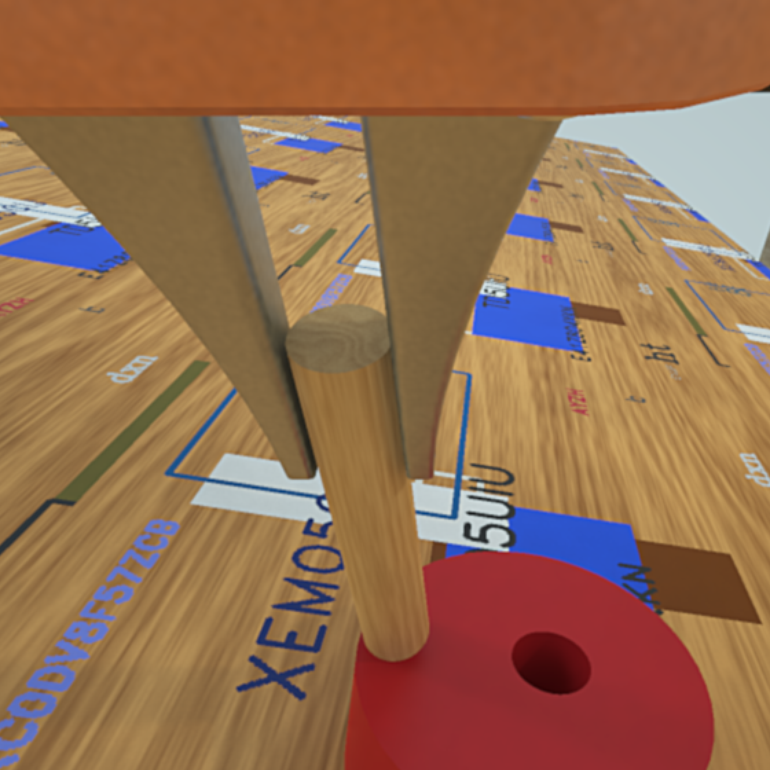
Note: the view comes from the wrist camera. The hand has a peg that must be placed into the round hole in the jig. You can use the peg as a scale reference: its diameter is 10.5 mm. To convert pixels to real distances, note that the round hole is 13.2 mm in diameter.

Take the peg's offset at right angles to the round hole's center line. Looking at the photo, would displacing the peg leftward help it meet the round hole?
No

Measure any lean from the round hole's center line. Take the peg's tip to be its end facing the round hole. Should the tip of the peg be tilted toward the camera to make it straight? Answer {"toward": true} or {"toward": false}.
{"toward": true}

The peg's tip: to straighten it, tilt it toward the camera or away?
Toward, by 20°.

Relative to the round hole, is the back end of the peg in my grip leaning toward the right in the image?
No
